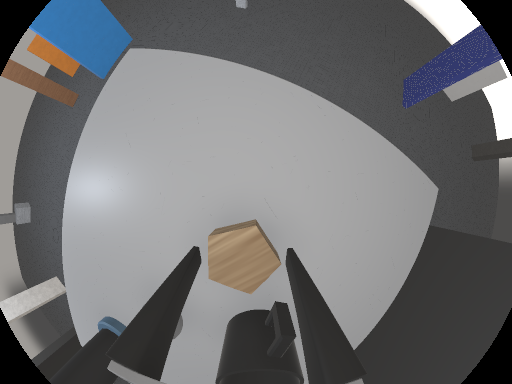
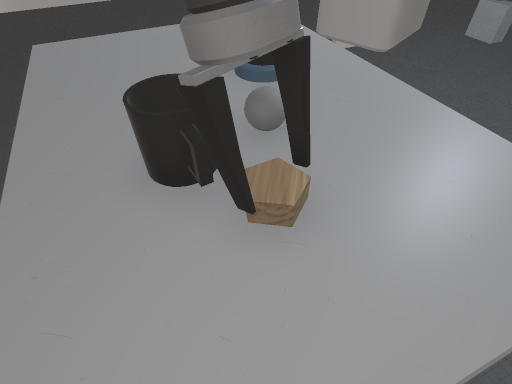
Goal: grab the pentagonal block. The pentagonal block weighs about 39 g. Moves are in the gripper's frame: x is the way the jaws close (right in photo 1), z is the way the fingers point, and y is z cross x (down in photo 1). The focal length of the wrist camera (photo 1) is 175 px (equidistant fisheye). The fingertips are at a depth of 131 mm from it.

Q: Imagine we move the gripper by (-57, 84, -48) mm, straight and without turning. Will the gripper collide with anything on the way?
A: Yes.

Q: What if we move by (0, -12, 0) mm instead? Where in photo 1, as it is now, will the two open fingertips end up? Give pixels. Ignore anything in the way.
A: (198, 241) and (287, 243)

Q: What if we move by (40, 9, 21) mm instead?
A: (250, 250) and (322, 247)
